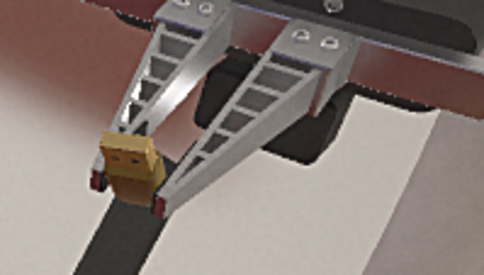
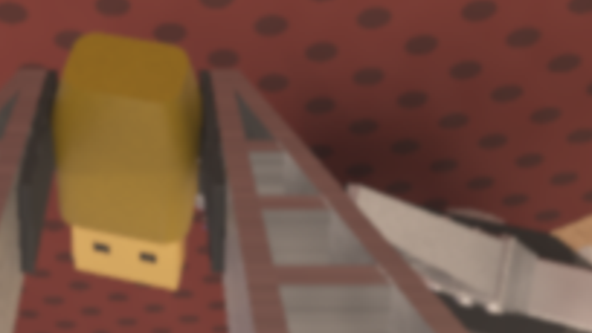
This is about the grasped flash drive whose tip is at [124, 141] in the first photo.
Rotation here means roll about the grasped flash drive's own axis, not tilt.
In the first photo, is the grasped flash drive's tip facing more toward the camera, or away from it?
toward
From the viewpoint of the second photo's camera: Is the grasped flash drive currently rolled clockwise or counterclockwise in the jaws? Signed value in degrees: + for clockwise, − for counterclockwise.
12.8
